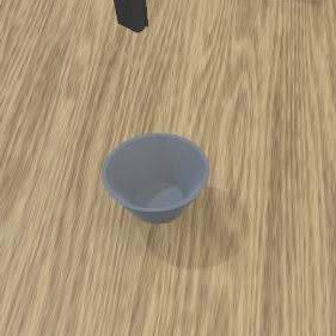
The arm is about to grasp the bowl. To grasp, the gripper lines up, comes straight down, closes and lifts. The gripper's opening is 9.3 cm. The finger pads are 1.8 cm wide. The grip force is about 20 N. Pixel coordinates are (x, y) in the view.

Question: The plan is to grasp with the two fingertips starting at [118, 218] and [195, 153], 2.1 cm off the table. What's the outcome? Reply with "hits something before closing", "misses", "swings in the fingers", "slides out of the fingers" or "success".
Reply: success
